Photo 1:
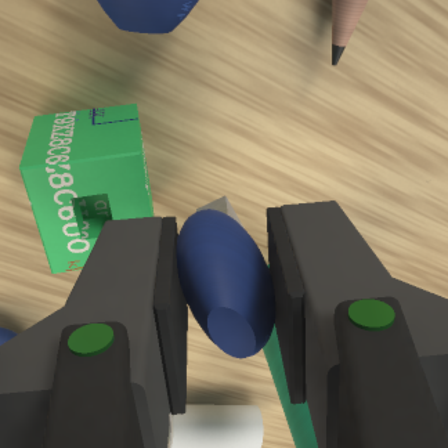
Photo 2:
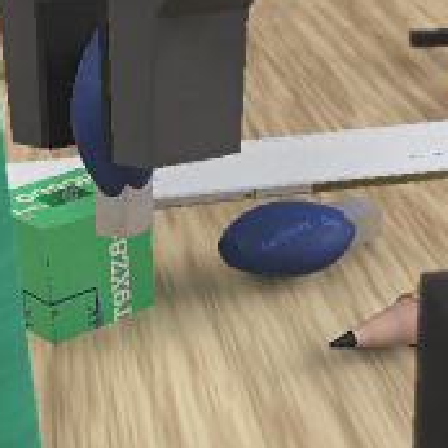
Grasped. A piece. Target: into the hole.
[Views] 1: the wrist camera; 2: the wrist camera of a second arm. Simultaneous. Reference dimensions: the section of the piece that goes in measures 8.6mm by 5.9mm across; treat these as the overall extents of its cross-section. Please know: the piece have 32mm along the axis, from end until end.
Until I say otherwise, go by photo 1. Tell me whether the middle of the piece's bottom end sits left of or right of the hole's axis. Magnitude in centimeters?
2.3 cm right
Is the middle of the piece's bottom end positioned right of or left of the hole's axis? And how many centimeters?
2.3 cm right
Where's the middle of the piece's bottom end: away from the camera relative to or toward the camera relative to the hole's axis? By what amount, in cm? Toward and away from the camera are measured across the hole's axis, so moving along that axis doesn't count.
0.3 cm away
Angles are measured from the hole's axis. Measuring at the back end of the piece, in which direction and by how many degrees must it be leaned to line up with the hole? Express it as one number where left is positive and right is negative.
-7°
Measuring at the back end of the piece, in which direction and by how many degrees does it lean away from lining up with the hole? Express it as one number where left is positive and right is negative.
+7°
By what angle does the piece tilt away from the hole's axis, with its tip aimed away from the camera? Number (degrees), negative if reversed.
6
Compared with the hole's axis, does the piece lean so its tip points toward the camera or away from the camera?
away
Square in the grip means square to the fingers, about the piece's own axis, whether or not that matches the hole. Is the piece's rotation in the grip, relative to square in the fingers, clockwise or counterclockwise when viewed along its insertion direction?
Counterclockwise
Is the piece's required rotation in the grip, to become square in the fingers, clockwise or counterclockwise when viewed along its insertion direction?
Clockwise
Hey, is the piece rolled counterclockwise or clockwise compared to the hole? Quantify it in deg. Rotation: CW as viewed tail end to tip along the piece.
23° counterclockwise
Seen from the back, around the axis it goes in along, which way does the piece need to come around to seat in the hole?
Clockwise
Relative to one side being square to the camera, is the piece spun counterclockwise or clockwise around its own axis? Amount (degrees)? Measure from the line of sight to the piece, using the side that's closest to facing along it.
23° counterclockwise
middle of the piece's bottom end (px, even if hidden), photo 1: x=221, y=219
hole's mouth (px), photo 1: x=94, y=217
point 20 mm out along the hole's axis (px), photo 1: x=89, y=290
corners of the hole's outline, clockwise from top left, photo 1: x=70, y=198, x=107, y=193, x=116, y=235, x=81, y=240
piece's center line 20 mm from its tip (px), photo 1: x=227, y=281
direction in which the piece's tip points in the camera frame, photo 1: [-0.04, -0.46, 0.89]
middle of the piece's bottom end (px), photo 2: x=125, y=231
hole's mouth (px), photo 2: x=63, y=195
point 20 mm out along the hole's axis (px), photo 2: x=54, y=85
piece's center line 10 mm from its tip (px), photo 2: x=123, y=170
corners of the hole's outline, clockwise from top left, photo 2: x=32, y=197, x=73, y=184, x=94, y=193, x=53, y=207
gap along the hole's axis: 0.1 cm
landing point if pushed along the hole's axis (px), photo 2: x=126, y=236
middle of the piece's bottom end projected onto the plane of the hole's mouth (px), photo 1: x=220, y=217
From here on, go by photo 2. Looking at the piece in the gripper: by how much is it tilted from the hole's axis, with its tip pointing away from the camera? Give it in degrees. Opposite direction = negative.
-9
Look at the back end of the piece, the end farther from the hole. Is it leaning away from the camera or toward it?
Away
